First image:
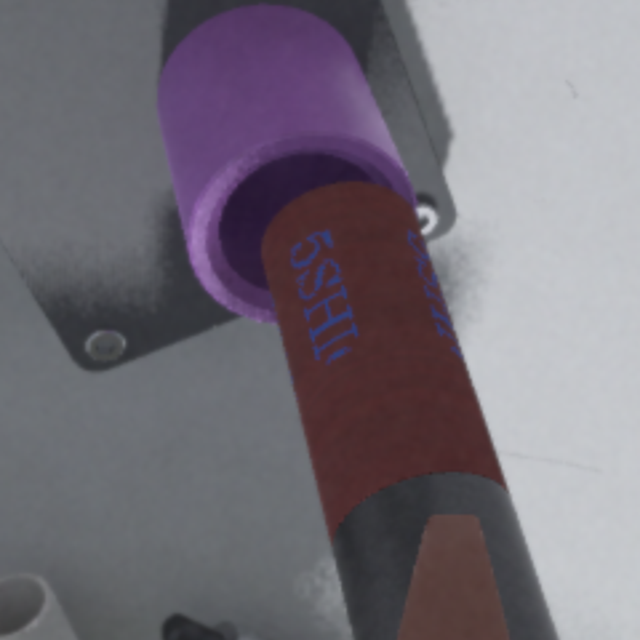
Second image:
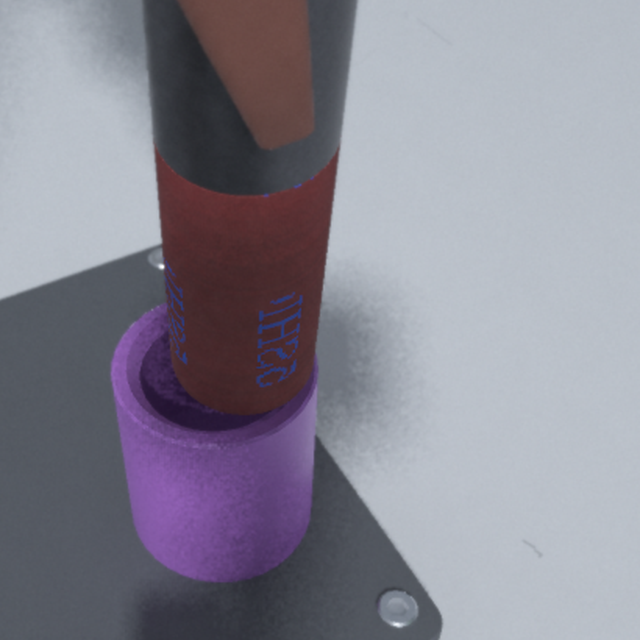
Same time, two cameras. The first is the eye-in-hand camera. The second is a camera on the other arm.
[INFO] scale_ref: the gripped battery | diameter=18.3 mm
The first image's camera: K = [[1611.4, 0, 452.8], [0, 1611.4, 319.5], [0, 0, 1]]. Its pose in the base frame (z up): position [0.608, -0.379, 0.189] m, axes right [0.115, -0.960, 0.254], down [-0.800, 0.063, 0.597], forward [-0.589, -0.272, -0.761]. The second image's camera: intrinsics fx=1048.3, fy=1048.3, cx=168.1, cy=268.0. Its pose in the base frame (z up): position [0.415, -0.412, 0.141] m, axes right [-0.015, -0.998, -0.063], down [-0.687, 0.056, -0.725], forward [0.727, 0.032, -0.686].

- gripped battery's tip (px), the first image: [340, 239]
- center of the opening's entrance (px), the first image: [305, 233]
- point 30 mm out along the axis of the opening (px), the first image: [360, 400]
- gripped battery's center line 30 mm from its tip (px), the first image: [398, 441]
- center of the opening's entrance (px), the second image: [213, 363]
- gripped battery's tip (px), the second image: [242, 353]
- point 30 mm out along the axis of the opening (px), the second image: [204, 181]
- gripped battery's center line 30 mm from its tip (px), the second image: [245, 200]
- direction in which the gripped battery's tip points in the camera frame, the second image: [0.05, 0.60, 0.80]
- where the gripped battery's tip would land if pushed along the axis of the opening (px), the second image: [242, 361]
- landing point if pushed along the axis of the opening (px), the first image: [337, 231]
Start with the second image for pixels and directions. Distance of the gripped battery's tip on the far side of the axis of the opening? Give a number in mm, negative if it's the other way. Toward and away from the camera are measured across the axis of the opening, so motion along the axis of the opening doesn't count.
0.1
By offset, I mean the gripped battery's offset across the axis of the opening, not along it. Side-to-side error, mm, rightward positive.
3.7 mm
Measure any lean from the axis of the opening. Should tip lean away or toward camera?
toward
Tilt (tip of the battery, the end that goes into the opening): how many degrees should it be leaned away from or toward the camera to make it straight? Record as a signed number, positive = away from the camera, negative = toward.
-10°
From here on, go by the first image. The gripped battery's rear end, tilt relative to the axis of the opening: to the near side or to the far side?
far side
